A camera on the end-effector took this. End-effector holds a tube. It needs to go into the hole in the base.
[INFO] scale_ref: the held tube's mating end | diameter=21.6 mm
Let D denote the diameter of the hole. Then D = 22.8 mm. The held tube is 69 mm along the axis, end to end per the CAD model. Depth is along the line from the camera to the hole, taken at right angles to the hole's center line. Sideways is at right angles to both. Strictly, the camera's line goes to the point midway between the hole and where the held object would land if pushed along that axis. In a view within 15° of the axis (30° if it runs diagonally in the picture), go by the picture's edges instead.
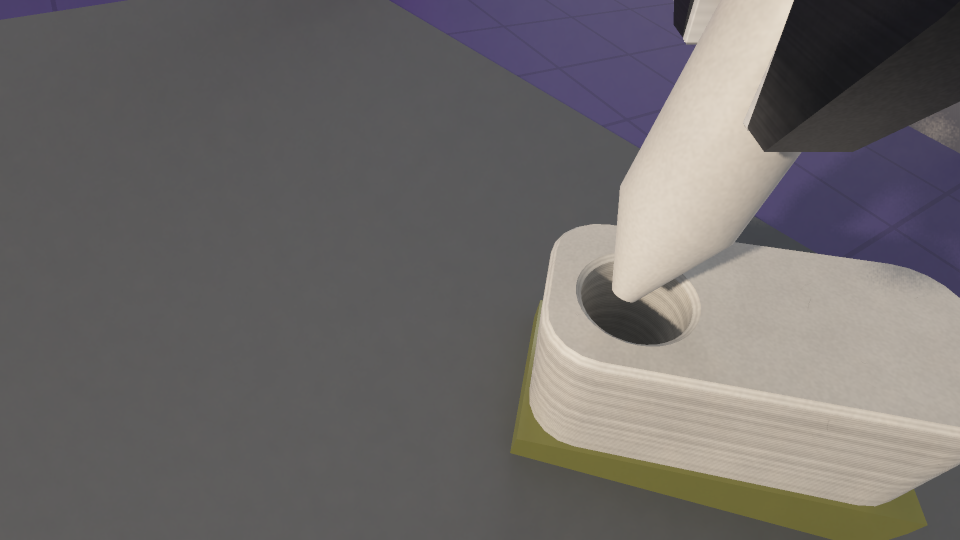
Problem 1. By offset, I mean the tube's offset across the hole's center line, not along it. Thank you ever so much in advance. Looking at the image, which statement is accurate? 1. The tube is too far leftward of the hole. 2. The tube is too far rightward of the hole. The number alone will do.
1
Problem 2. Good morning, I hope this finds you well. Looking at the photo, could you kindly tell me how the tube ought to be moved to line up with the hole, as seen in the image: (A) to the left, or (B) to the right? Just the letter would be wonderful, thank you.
B
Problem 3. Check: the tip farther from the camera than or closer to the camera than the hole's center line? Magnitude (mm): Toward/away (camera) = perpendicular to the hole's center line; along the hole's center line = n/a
Closer, 4 mm
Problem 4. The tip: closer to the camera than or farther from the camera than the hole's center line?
Closer
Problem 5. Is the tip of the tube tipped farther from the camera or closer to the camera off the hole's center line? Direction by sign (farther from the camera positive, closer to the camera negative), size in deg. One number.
-18
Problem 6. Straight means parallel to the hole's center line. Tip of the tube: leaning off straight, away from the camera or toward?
Toward
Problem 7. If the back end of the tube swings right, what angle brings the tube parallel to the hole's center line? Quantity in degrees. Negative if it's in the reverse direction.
-11
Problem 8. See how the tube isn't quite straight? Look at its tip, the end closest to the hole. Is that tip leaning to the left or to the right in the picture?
Left
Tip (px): (624, 293)
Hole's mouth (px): (637, 295)
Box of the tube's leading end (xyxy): [611, 284, 636, 302]
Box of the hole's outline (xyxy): [582, 256, 694, 340]
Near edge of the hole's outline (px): (623, 335)
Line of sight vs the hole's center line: 43 degrees
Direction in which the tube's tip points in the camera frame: [-0.31, 0.78, 0.55]
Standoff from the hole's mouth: 3 mm
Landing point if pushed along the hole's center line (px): (620, 304)
